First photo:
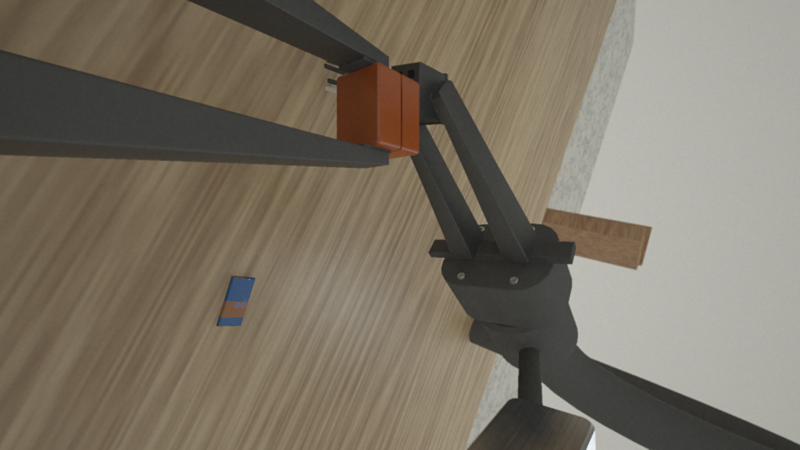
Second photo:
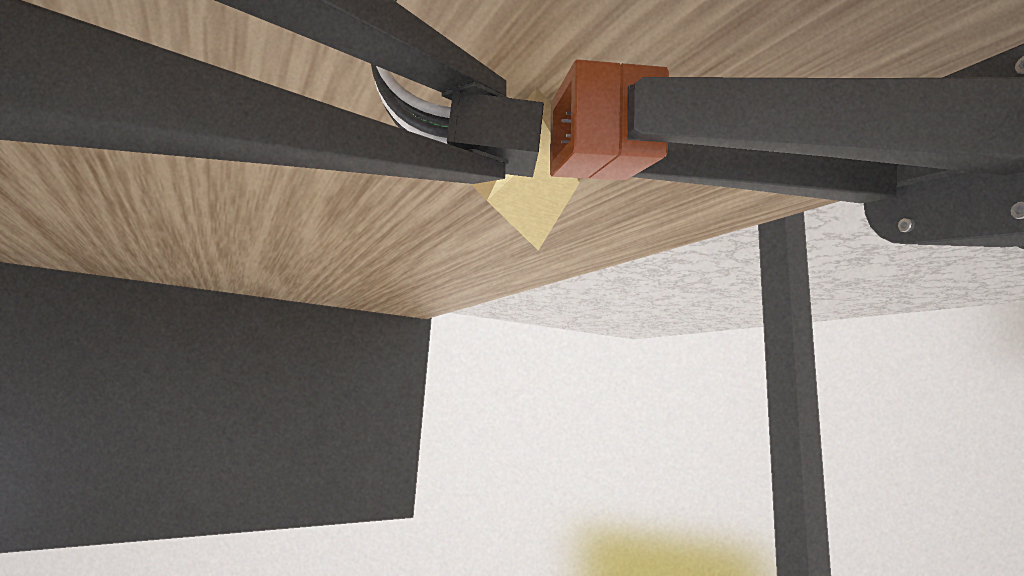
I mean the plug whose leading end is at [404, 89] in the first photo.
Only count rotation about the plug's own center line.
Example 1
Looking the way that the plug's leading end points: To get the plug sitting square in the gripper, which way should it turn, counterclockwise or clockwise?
Clockwise
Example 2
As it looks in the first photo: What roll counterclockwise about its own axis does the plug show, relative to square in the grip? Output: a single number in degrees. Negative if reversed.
-6
